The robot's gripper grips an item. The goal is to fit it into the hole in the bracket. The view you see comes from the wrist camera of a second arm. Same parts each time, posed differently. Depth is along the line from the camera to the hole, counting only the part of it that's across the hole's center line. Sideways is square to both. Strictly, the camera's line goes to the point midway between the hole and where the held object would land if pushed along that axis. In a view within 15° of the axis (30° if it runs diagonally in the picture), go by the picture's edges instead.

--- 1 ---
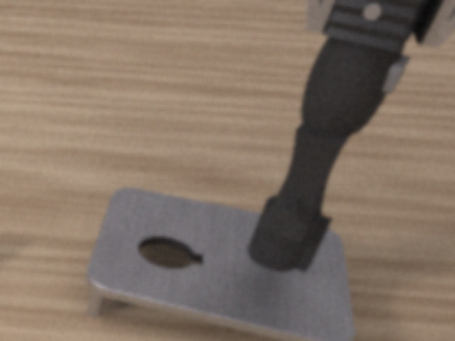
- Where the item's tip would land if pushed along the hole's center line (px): (267,271)

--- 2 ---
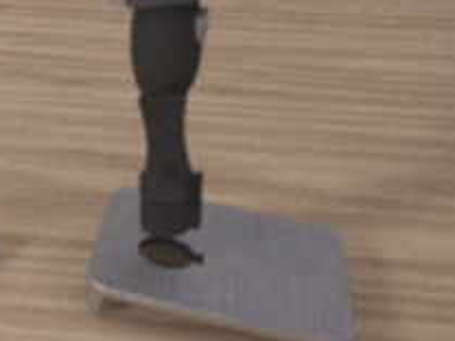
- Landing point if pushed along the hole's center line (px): (158,251)

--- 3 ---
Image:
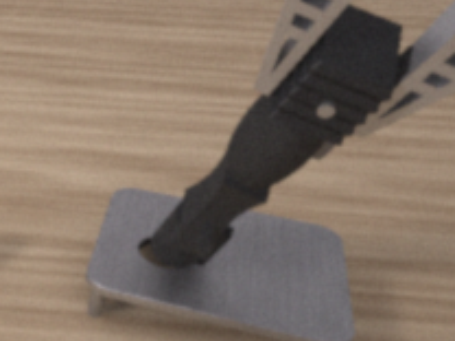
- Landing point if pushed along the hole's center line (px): (170,256)

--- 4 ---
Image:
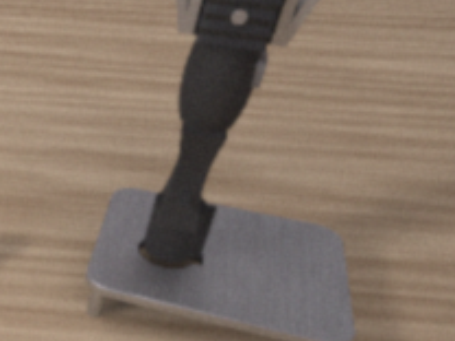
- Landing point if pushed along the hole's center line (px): (166,252)

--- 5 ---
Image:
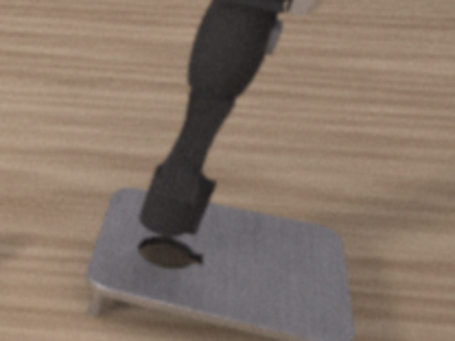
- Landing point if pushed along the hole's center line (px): (155,249)

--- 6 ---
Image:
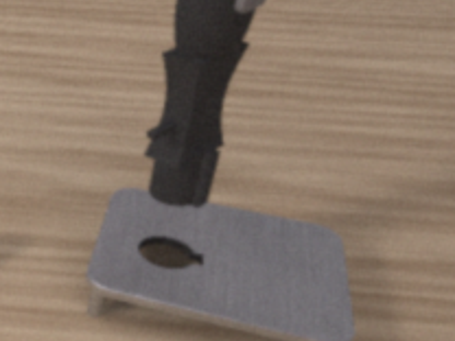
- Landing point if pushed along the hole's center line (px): (159,245)

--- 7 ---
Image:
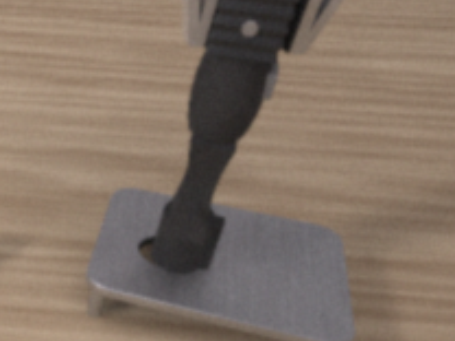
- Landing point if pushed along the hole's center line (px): (175,259)
